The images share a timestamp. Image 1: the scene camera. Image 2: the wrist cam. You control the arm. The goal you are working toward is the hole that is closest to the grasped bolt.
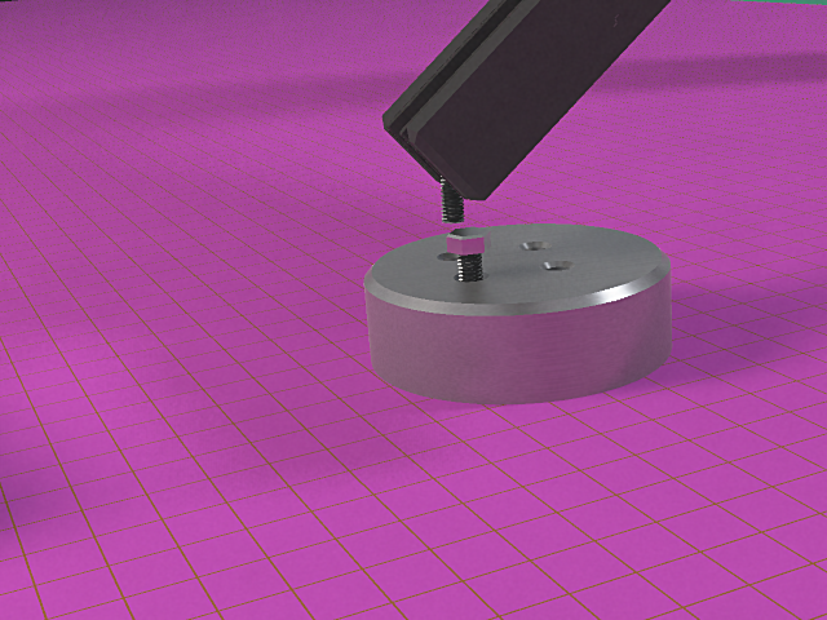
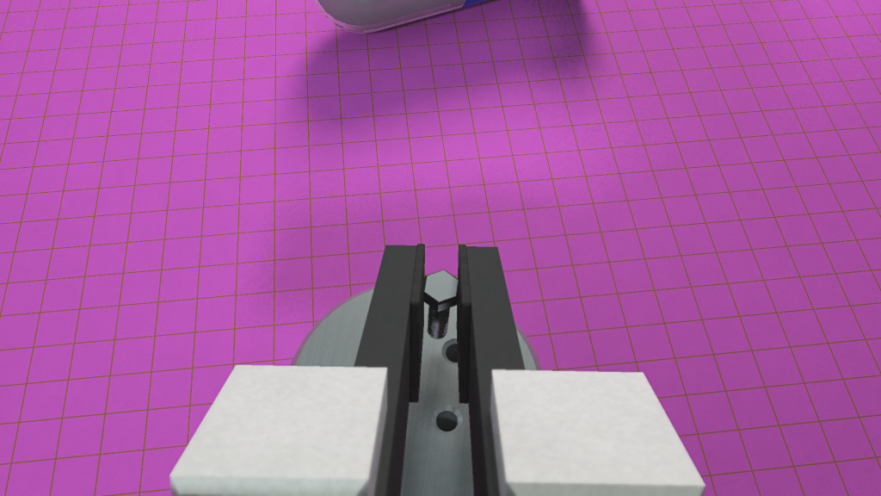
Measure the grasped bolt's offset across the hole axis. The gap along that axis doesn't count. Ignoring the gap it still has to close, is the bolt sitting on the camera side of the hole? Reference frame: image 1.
Yes

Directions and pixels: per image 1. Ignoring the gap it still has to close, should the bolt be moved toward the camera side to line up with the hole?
No

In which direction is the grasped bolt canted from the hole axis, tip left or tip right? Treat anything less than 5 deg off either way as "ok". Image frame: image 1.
ok

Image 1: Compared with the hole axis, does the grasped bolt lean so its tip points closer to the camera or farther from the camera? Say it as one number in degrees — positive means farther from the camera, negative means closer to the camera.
-3

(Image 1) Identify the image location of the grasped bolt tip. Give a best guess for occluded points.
(453, 221)

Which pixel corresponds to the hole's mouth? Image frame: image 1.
(453, 256)

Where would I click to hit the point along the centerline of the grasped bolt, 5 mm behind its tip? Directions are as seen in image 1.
(452, 192)

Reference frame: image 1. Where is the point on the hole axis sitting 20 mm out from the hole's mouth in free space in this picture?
(445, 140)

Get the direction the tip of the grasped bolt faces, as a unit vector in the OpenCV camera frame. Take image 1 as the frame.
[0.04, 0.97, 0.26]

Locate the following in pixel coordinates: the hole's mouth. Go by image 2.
(456, 351)

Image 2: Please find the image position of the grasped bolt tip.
(437, 330)

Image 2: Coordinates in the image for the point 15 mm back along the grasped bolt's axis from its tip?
(440, 294)

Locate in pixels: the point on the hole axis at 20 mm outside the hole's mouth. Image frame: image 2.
(459, 300)

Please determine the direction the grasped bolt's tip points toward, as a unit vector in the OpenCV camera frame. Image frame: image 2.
[-0.04, 0.51, 0.86]

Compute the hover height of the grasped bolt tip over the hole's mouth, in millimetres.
7.0 mm

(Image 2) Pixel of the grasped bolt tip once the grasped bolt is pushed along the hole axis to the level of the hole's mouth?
(437, 347)

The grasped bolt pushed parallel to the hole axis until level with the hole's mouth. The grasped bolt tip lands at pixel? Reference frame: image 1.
(456, 262)
